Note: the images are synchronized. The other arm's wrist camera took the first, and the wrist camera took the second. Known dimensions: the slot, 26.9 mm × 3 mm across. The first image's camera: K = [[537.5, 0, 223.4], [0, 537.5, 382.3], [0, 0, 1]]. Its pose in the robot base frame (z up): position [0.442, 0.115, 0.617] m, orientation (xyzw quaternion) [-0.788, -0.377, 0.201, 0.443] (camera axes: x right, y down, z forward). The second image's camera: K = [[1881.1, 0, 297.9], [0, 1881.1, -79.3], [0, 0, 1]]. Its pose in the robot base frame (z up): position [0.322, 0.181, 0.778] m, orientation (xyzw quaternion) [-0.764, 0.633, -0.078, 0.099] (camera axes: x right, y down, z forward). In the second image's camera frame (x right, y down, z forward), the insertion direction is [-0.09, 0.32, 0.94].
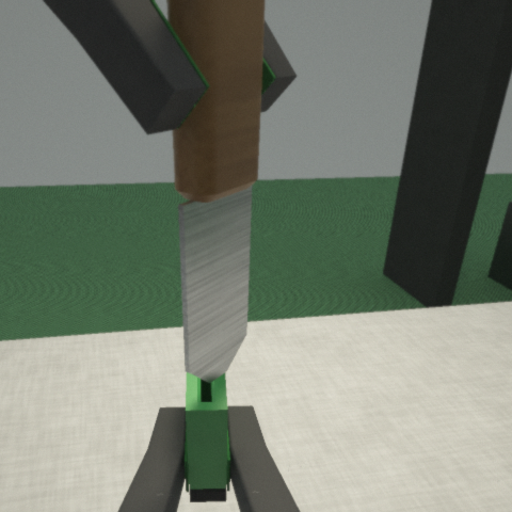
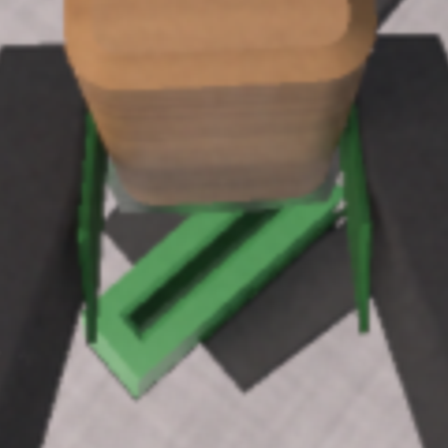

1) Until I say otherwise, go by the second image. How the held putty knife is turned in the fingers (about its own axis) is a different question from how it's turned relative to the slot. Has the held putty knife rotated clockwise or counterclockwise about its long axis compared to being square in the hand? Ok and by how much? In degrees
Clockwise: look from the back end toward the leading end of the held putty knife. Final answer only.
1° counterclockwise
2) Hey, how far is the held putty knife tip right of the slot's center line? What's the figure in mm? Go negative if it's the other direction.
1
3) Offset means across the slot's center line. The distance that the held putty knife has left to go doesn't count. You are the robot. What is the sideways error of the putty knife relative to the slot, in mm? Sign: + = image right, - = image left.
+1 mm
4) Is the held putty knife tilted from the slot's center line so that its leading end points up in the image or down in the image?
Up
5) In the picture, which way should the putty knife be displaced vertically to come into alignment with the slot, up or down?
Down
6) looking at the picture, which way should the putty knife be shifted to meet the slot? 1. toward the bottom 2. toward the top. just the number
1
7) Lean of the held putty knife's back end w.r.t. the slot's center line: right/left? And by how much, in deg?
3° left
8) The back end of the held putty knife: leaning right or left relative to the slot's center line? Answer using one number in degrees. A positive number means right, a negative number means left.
-3
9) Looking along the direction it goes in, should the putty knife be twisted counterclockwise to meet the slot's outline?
Yes.
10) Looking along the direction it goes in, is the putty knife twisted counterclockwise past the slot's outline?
No.
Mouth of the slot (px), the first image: (205, 369)
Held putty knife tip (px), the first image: (217, 376)
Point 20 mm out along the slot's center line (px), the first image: (204, 307)
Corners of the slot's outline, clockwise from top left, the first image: (200, 342), (210, 342), (212, 400), (200, 400)
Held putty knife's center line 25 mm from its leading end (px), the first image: (217, 293)
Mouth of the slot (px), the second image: (216, 251)
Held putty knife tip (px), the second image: (224, 209)
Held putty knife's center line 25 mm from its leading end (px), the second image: (224, 182)
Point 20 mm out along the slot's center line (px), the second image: (225, 225)
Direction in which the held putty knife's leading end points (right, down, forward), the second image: [-0.03, 0.27, 0.96]
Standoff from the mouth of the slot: 1 mm
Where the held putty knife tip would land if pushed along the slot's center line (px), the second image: (224, 210)
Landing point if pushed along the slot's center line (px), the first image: (217, 378)
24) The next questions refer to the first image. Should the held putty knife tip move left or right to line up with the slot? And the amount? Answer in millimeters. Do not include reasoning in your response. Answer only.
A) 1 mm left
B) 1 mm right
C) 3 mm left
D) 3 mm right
C
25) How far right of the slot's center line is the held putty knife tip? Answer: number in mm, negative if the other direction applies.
3
